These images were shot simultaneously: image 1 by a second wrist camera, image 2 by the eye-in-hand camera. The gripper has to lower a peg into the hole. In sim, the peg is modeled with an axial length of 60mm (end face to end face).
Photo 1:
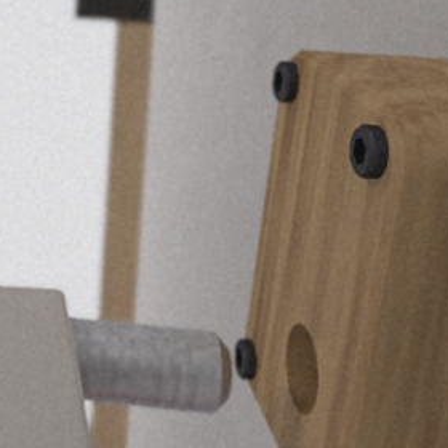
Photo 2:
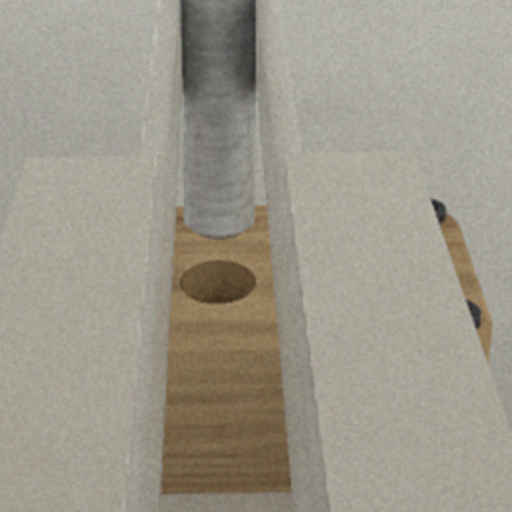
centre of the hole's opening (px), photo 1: [301, 368]
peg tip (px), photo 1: [226, 373]
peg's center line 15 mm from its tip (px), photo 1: [119, 362]
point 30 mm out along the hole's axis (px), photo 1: [94, 356]
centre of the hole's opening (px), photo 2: [217, 281]
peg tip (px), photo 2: [219, 229]
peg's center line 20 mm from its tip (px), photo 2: [218, 111]
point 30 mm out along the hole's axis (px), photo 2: [214, 116]
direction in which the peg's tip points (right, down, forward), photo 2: [0.00, 0.95, 0.33]
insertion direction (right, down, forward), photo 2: [0.01, 0.92, 0.39]
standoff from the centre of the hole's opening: 12 mm
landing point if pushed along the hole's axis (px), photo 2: [220, 292]
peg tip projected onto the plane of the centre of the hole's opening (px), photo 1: [309, 378]

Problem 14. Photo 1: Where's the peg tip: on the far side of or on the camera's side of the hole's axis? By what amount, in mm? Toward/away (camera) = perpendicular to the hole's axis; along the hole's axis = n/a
3 mm to the camera's side

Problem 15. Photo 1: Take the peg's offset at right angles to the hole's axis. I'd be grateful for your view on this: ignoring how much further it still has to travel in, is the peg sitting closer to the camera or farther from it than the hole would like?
closer

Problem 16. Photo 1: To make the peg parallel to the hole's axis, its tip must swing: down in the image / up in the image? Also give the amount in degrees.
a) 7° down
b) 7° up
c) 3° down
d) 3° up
d

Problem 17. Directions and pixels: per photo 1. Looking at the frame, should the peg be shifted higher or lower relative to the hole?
Higher
